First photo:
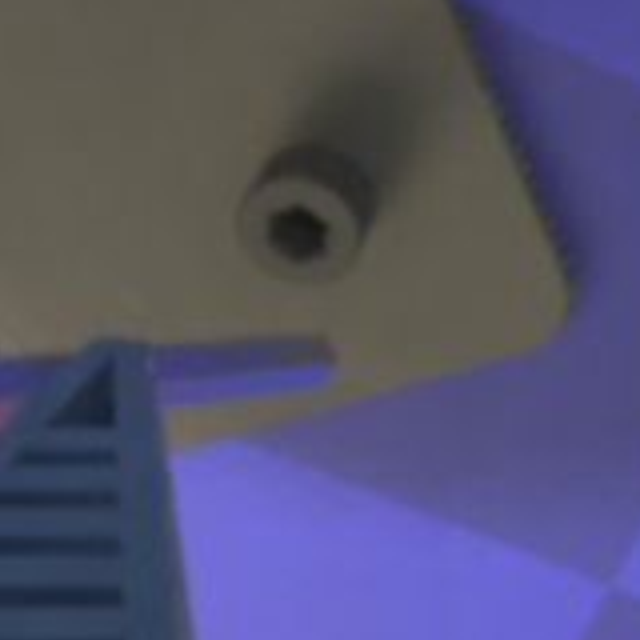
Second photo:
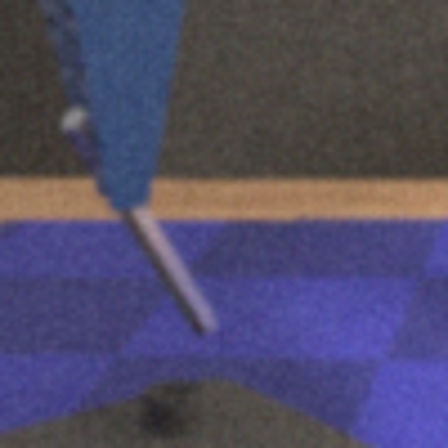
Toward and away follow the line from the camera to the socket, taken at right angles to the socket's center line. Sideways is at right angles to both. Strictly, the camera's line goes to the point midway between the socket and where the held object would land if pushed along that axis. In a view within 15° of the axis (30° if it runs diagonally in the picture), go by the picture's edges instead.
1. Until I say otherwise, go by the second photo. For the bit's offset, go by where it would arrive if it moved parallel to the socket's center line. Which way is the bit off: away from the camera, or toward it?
away

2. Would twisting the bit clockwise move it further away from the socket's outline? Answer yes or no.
Yes

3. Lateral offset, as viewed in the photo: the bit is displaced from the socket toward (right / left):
Right

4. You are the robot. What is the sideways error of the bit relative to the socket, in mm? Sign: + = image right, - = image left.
+6.5 mm

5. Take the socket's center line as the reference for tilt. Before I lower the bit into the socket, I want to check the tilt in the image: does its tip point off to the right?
Yes

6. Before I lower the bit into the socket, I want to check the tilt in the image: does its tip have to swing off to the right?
No

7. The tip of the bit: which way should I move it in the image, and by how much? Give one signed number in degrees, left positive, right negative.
23°

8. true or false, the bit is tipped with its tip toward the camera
false

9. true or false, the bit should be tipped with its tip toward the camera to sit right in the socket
true

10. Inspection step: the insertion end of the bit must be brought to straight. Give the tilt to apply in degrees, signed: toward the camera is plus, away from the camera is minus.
23°
